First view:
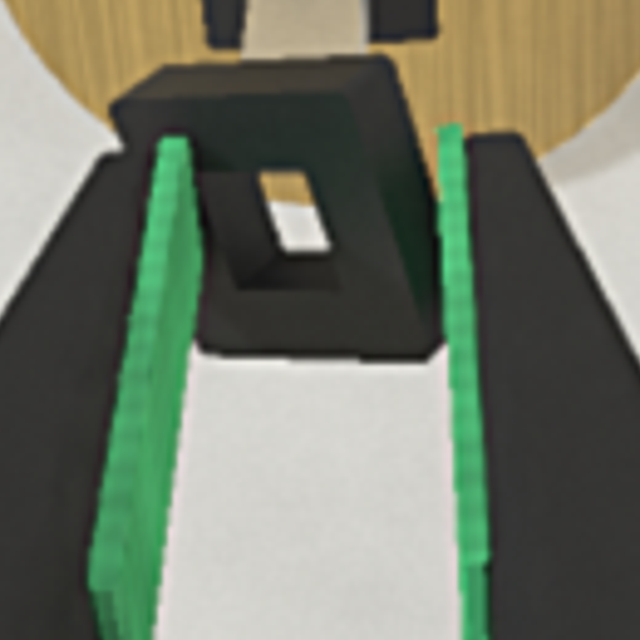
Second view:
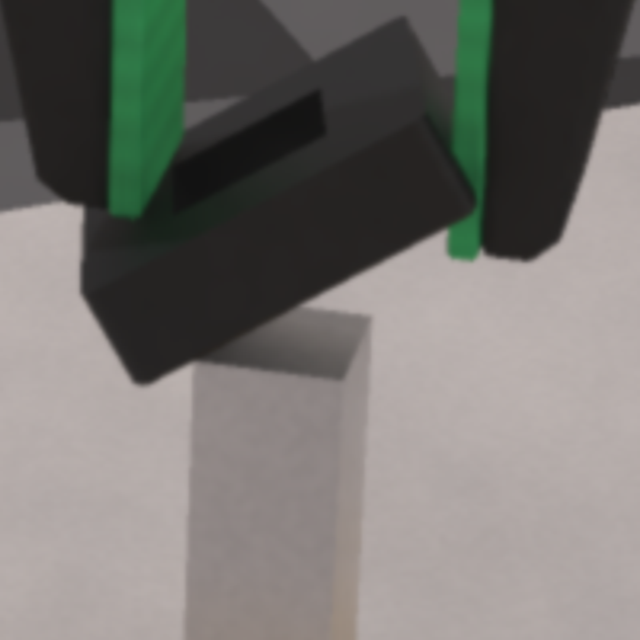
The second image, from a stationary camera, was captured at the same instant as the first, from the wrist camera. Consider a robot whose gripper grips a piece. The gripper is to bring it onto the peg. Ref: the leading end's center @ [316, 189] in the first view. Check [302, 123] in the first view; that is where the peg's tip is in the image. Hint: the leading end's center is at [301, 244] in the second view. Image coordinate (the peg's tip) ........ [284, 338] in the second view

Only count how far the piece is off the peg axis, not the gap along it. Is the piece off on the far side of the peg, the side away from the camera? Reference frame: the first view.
Yes
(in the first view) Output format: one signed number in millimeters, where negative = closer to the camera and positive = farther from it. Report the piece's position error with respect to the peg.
1
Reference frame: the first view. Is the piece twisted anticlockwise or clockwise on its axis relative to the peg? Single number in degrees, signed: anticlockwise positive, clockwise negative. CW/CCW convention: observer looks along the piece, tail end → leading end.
15
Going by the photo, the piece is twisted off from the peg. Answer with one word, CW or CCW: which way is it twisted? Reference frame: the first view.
CCW
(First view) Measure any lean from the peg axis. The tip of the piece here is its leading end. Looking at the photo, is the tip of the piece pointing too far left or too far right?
It's pointing too far right.
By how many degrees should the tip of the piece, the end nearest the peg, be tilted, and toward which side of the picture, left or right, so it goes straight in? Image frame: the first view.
31° to the left
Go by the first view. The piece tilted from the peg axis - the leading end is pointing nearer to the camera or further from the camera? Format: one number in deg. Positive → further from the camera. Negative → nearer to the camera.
-5
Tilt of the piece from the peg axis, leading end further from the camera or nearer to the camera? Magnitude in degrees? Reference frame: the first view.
Nearer, 5°
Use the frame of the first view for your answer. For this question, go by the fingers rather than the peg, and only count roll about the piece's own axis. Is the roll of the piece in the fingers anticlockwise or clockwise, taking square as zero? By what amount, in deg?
Anticlockwise, 16°
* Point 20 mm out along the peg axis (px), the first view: [290, 295]
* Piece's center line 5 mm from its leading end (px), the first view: [271, 228]
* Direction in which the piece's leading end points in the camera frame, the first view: [0.42, -0.44, 0.79]
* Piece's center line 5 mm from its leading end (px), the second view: [252, 157]
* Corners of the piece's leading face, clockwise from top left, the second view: [136, 272], [456, 103], [482, 212], [135, 394]
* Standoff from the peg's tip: 6 mm
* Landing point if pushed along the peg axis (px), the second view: [296, 353]
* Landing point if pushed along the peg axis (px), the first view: [319, 142]
